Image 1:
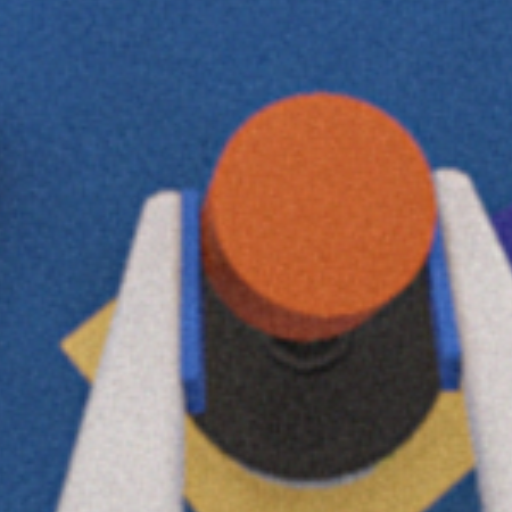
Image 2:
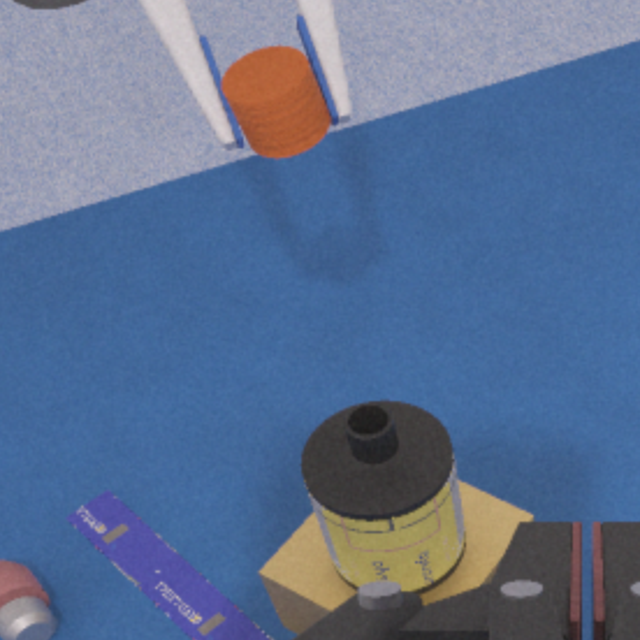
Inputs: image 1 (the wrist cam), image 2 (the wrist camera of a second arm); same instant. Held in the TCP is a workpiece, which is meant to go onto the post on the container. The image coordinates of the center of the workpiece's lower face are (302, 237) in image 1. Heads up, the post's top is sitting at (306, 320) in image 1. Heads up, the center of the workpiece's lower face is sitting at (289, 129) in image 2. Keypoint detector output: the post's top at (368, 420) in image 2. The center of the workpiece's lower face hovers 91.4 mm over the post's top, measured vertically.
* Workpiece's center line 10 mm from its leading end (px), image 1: (318, 213)
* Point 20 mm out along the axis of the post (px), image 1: (304, 301)
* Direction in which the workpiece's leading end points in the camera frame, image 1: [-0.17, 0.23, 0.96]
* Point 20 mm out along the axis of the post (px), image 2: (356, 371)
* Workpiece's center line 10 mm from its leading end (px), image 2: (271, 90)
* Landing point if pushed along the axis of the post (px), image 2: (360, 410)
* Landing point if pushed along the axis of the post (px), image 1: (314, 350)
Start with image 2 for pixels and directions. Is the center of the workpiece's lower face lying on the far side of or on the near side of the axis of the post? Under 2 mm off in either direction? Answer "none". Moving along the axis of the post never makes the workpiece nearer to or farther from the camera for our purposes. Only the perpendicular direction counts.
Far side
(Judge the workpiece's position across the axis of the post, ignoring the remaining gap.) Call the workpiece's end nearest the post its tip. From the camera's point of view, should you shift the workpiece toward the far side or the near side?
The near side
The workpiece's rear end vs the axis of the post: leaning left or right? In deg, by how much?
10° left
